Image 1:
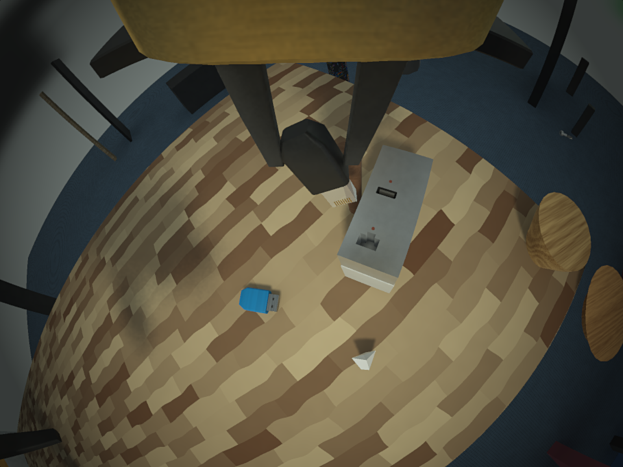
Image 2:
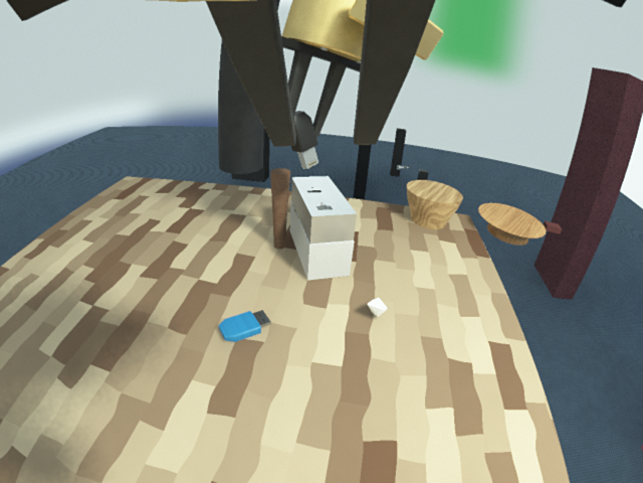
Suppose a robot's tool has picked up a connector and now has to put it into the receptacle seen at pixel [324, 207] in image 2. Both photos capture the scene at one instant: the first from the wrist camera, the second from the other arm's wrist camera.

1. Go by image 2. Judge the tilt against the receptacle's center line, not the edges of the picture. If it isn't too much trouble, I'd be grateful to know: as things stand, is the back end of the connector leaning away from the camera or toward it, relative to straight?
Toward

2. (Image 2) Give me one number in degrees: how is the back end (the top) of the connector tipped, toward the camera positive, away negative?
+5°

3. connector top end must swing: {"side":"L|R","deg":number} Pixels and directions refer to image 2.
{"side":"R","deg":18}

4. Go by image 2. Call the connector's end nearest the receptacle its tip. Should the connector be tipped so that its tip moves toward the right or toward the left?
Its tip should move toward the left.

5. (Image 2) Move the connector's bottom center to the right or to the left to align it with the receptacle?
Right

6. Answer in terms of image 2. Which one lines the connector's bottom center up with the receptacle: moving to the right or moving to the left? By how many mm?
13 mm right

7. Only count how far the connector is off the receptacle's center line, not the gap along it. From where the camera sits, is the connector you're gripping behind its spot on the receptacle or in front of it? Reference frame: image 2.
Behind

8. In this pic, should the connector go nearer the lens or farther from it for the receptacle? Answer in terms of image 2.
Nearer

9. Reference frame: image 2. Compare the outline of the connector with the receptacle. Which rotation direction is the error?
Counterclockwise
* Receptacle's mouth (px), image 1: (367, 241)
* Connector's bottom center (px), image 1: (344, 198)
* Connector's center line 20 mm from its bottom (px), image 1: (324, 170)
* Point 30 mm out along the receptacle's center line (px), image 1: (367, 219)
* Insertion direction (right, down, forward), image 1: [0.22, 0.36, 0.90]
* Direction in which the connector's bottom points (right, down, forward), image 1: [0.49, 0.44, 0.75]
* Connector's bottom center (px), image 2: (310, 165)
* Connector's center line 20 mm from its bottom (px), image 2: (303, 141)
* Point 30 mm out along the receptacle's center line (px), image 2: (327, 172)
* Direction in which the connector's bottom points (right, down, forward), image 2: [0.24, 0.79, 0.57]
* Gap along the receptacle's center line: 35 mm
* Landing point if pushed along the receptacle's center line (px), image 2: (308, 206)
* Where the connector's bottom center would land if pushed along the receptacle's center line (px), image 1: (350, 228)
